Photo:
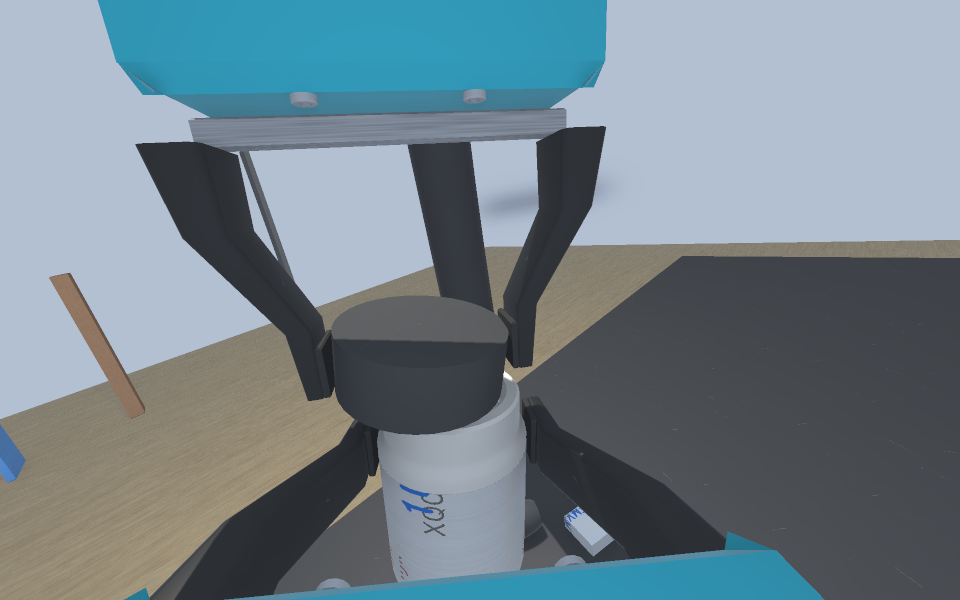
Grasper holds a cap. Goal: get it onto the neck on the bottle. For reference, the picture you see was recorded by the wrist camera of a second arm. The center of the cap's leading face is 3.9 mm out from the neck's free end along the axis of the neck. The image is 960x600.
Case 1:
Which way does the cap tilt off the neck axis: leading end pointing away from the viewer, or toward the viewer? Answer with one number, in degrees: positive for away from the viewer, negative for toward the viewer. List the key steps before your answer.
If it were straight, the cap would be seen about 62° from end-on
It's seen about 57° from end-on
Its back end leans 62 - 57 = 5° toward the viewer, so its leading end points away from the viewer
Answer: 5
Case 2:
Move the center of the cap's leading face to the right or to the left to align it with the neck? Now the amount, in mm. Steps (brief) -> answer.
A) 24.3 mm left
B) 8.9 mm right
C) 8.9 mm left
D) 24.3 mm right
Leading end at (421, 379), neck at (450, 388)
Gap along the axis ≈ 3.9 mm
Pushed straight on, it lands at (422, 390)
Its miss has a component of 28.3 px to the left
Scale that way ≈ 3.18 px/mm
Offset = 28.3 / 3.18 = 8.9 mm
Answer: B
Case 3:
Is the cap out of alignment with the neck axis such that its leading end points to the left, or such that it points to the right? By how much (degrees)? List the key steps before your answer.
Leading end at (421, 379)
10 mm back along its center line: (422, 351)
If it were straight, that would be at (419, 350)
The difference has a component of 3.2 px to the right
At about 3.34 px/mm, that's 3.2 / 3.34 = 1.0 mm
Its back end leans asin(1.0 / 10) = 6° that way, so its leading end points to the left
Answer: 6° left
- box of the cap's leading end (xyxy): [336, 343, 501, 435]
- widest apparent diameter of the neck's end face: 134 px
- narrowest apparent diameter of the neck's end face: 70 px
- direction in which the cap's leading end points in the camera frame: [-0.08, 0.93, 0.35]
